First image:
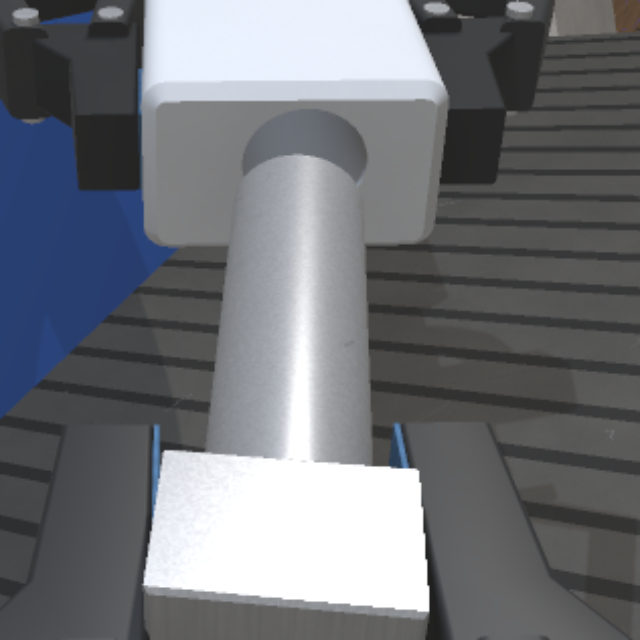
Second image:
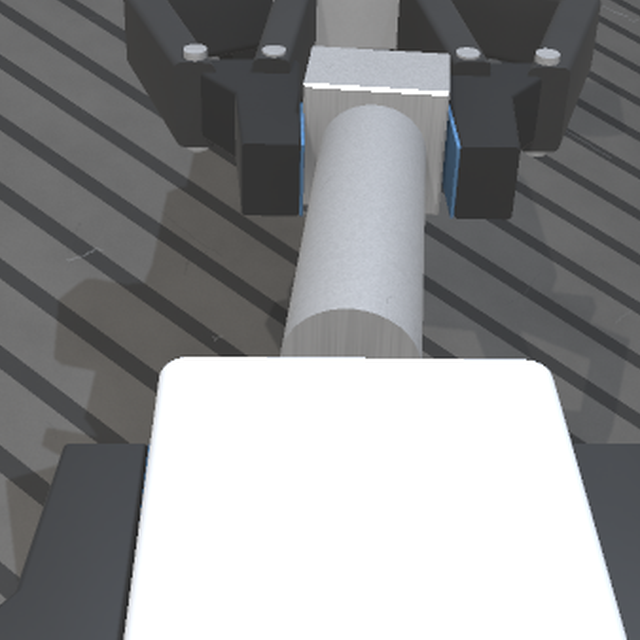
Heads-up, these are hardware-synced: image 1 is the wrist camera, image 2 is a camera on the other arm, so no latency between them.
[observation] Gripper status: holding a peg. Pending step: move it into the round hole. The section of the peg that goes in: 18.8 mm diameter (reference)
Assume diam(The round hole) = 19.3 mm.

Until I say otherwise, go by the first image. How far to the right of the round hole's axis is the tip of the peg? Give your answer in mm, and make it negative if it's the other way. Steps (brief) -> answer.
Leading end at (298,207), round hole at (304,163)
Gap along the axis ≈ 11.2 mm
Pushed straight in, it lands at (291,166)
Its miss has a component of 14.0 px to the left
Scale that way ≈ 6.54 px/mm
Offset = 14.0 / 6.54 = 2.1 mm
Answer: -2.1
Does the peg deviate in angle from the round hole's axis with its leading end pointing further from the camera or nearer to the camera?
nearer
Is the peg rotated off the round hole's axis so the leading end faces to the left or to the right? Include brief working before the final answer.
Leading end at (298,207)
50 mm back along its center line: (287,481)
If it were straight, that would be at (342,466)
The difference has a component of 57.5 px to the left
At about 9.14 px/mm, that's 57.5 / 9.14 = 6.3 mm
Its tail end leans asin(6.3 / 50) = 7° that way, so its leading end points to the right
Answer: right
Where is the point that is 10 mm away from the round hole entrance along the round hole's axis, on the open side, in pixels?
(311,199)
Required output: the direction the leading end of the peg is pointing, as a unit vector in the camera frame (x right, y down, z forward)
[0.11, -0.53, 0.84]
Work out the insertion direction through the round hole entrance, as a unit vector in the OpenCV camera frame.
[-0.01, -0.48, 0.88]
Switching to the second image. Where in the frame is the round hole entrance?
(338,424)
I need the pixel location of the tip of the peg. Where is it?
(350,365)
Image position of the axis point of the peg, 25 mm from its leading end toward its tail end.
(361,257)
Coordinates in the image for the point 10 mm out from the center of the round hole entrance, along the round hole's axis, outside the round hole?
(335,367)
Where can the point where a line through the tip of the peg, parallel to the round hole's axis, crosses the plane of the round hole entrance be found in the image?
(354,428)
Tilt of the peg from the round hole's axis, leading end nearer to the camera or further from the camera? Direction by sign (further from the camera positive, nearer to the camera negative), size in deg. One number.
-4
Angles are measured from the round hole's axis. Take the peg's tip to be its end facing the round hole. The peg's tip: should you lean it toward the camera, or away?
away
